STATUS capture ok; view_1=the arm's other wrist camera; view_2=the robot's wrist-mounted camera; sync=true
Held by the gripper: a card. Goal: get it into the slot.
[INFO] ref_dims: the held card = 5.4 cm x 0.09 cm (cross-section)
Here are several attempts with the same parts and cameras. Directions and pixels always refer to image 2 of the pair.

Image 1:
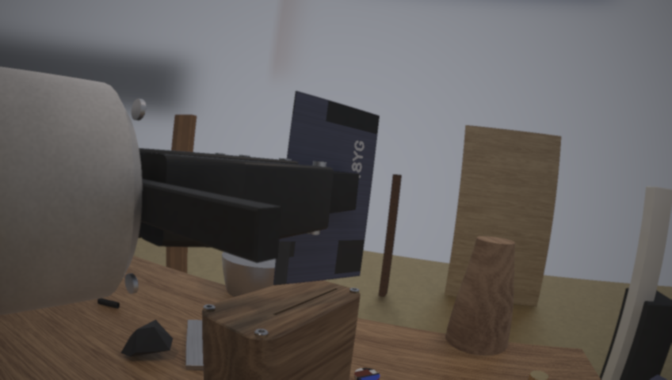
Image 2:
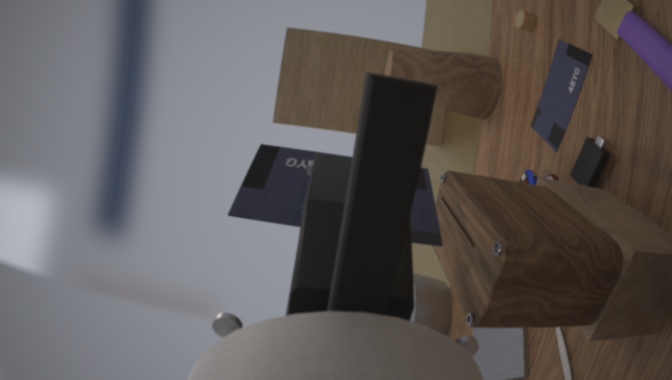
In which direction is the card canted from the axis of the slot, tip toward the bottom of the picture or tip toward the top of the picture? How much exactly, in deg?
Down, 1 degree
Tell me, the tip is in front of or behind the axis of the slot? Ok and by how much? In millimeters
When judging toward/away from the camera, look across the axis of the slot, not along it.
In front, 5 mm
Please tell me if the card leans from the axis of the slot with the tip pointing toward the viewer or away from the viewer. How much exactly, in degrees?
Toward, 2 degrees
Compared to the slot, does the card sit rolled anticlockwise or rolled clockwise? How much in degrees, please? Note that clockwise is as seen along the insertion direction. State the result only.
Clockwise, 17 degrees
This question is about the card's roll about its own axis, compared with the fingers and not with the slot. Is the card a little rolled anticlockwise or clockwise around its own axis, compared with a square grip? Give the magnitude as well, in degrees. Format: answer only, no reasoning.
Clockwise, 17 degrees
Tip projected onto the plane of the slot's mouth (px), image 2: [461, 206]
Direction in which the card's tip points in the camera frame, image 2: [0.99, 0.14, 0.01]

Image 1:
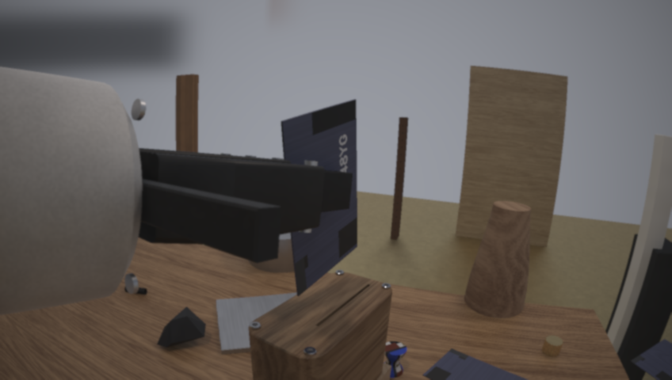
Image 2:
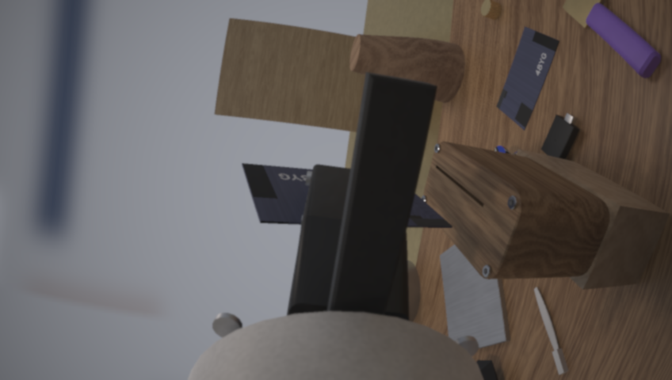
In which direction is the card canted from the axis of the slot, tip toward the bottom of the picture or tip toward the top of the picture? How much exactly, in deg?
Up, 1 degree
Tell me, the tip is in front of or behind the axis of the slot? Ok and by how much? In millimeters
Behind, 4 mm
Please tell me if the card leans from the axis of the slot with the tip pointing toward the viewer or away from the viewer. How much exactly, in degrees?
Away, 12 degrees
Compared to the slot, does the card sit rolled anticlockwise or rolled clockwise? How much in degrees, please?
Clockwise, 2 degrees
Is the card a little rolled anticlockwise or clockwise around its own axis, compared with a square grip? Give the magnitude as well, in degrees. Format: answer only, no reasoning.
Clockwise, 3 degrees
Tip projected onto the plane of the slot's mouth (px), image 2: [451, 203]
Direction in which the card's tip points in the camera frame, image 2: [0.91, 0.07, 0.40]

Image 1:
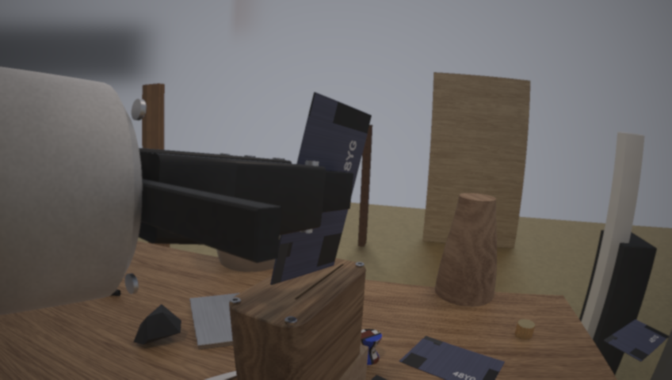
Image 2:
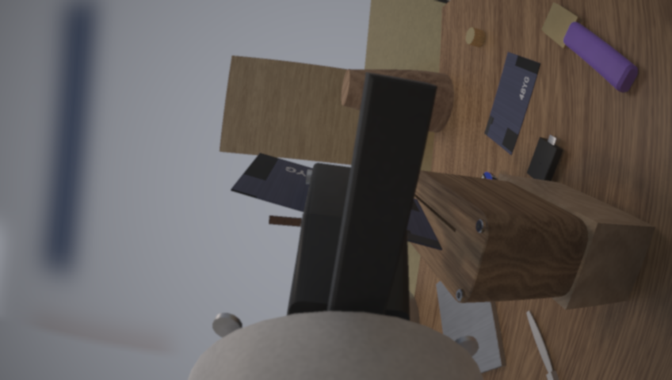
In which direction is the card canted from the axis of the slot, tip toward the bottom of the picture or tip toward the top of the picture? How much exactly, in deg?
Down, 11 degrees
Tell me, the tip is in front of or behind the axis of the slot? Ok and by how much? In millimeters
In front, 18 mm
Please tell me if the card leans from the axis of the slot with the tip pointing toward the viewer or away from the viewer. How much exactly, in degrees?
Toward, 5 degrees
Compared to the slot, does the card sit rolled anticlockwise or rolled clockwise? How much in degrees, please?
Clockwise, 5 degrees
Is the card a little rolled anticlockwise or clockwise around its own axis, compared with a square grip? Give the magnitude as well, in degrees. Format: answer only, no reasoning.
Anticlockwise, 1 degree
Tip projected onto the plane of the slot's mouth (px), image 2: [448, 222]
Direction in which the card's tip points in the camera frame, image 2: [0.96, 0.28, 0.09]

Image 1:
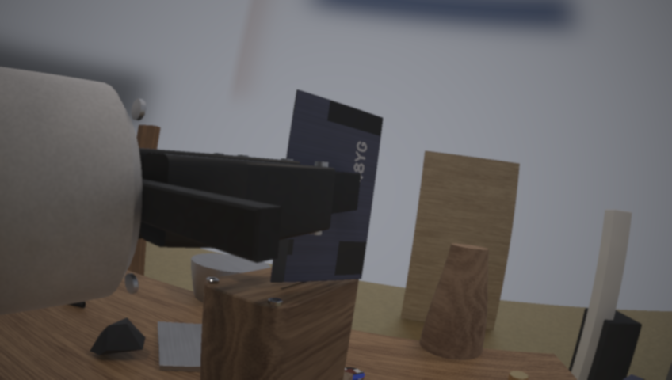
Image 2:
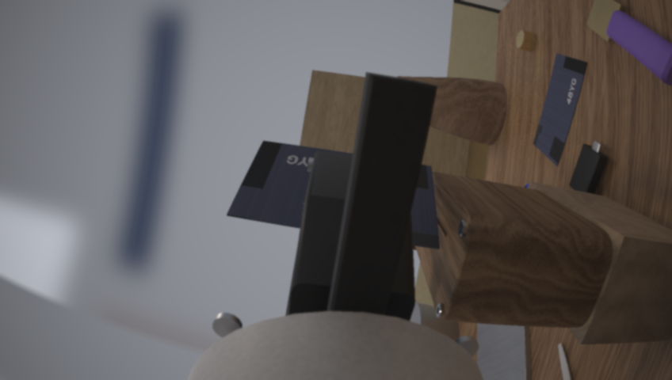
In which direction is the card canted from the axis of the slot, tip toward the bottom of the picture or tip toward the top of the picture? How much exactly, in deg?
0 degrees
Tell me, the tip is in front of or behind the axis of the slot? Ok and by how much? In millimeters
In front, 4 mm
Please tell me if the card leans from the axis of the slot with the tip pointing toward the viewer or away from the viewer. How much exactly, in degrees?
0 degrees
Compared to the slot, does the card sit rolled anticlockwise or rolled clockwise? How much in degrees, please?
Clockwise, 27 degrees
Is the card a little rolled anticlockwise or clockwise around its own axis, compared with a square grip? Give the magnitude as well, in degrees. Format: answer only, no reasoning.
Clockwise, 21 degrees
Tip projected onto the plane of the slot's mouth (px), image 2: [438, 203]
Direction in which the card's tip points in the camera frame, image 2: [0.99, 0.15, -0.04]
